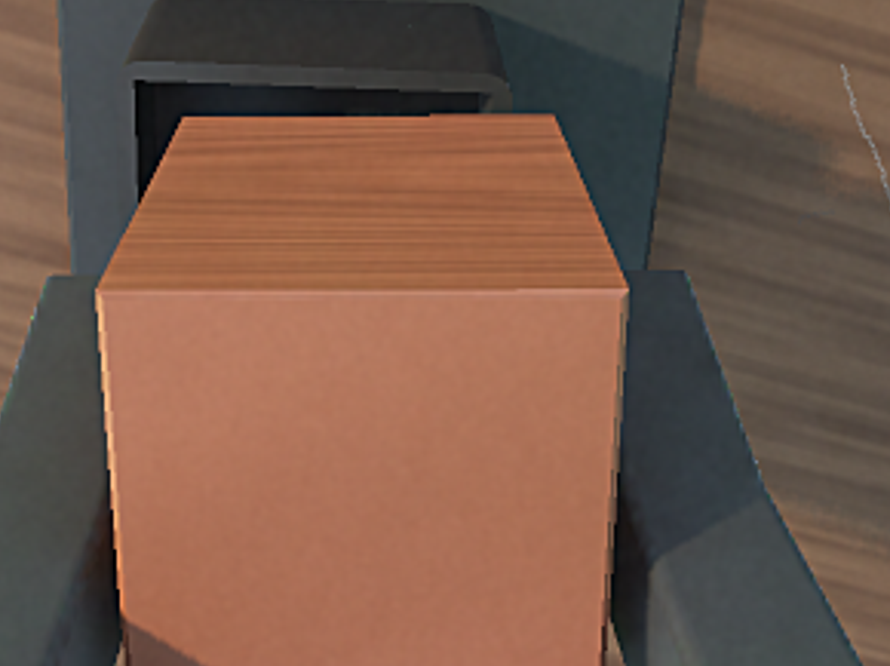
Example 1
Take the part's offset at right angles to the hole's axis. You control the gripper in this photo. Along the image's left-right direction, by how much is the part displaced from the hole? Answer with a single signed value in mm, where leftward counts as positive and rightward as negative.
-6.5 mm

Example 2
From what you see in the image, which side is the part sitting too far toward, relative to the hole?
The right

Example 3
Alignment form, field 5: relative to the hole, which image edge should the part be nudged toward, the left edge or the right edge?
Left edge

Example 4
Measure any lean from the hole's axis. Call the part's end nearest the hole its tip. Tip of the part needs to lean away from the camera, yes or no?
No

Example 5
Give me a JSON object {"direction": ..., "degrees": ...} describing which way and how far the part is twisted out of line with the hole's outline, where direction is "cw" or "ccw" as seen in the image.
{"direction": "ccw", "degrees": 3}
